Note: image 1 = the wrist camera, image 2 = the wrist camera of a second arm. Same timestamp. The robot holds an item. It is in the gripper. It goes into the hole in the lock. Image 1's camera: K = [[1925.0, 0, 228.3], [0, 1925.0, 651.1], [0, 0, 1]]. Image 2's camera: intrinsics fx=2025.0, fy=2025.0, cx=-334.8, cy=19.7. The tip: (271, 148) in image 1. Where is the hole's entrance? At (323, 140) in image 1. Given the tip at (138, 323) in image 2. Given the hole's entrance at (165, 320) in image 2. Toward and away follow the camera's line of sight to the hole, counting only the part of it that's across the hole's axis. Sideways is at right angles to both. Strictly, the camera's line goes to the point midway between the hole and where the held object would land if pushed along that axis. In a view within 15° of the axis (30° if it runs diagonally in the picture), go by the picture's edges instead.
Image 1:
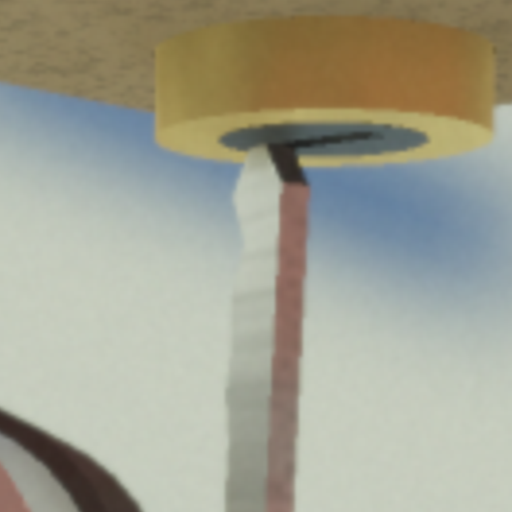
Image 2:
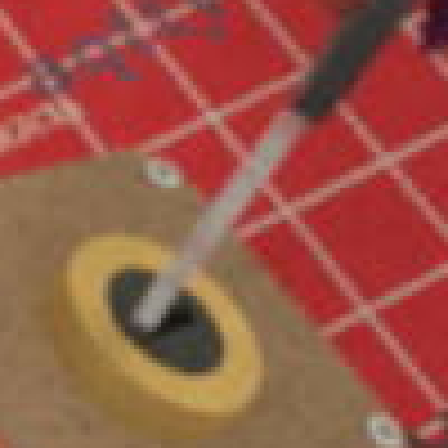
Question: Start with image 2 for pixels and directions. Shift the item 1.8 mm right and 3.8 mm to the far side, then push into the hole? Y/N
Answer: No. Tilt the item's rear end 3 deg right, pivoting on its tip. Turn it 25 deg clockwise, as seen from its rear end. Then make that move, and push it straight in.
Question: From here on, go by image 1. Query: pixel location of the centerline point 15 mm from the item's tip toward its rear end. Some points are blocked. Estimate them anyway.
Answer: (260, 366)
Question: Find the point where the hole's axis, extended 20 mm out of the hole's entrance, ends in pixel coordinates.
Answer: (321, 435)
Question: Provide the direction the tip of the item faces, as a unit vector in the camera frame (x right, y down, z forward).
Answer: [0.05, -1.00, -0.07]
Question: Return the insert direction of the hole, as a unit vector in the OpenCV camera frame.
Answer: [0.00, -1.00, -0.10]
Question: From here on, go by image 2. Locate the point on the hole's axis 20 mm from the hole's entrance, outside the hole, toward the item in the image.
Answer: (274, 196)
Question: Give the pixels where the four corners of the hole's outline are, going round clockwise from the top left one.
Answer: (131, 319), (182, 302), (198, 322), (147, 339)
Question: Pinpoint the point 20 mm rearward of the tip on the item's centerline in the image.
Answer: (239, 191)
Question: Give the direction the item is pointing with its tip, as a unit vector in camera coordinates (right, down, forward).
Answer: [-0.36, 0.73, 0.58]
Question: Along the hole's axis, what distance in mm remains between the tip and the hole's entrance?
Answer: 0.2 mm
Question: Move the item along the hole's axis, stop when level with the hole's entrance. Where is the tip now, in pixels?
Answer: (137, 324)
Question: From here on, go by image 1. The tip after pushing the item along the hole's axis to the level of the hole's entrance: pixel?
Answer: (271, 145)
